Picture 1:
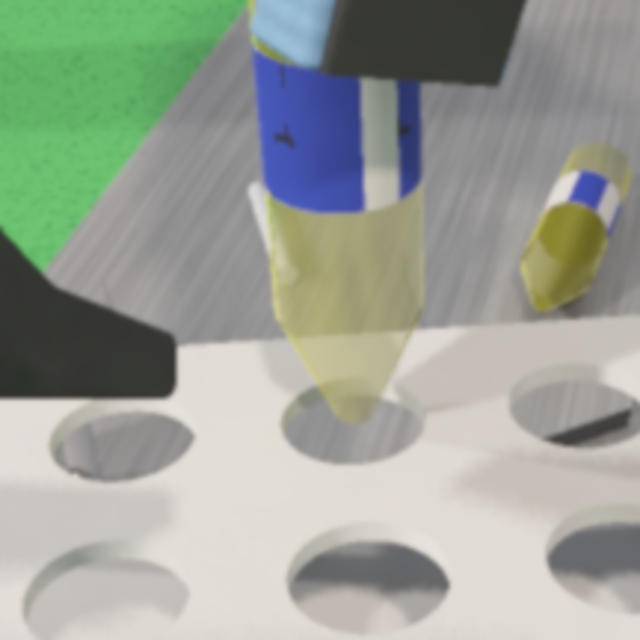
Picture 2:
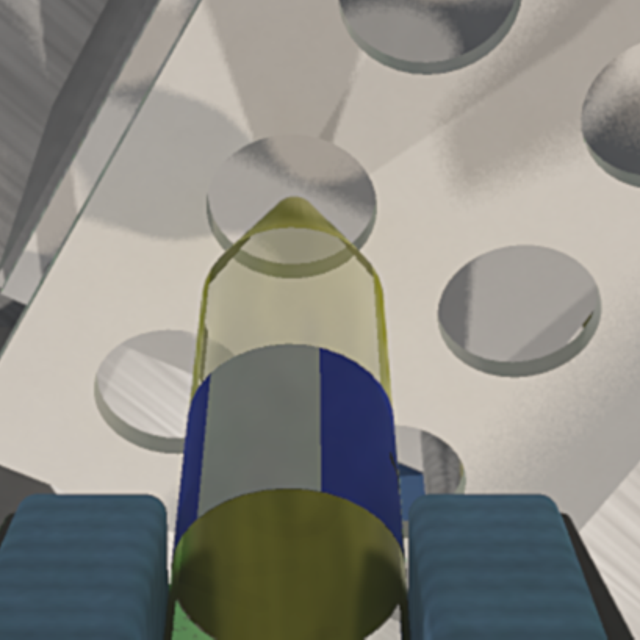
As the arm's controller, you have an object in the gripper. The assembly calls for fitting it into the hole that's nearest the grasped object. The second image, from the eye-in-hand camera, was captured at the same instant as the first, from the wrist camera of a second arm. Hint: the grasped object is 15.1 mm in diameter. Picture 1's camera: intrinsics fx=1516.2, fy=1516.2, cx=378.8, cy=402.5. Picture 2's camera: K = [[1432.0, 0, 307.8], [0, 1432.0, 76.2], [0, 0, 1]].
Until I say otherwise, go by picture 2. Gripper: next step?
It's lined up and straight, so slide it straight in.
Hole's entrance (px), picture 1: [353, 420]
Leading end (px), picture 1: [354, 413]
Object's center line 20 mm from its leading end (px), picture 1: [346, 250]
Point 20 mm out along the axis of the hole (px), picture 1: [344, 258]
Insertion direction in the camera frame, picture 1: [0.03, 0.81, 0.59]
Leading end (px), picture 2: [294, 213]
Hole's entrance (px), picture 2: [291, 208]
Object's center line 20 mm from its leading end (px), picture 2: [292, 354]
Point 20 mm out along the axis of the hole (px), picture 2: [288, 347]
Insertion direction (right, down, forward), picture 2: [0.00, -0.46, 0.89]
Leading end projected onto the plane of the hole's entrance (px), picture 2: [294, 207]
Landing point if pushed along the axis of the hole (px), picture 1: [355, 420]
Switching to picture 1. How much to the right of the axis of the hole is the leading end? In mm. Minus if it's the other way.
0.2
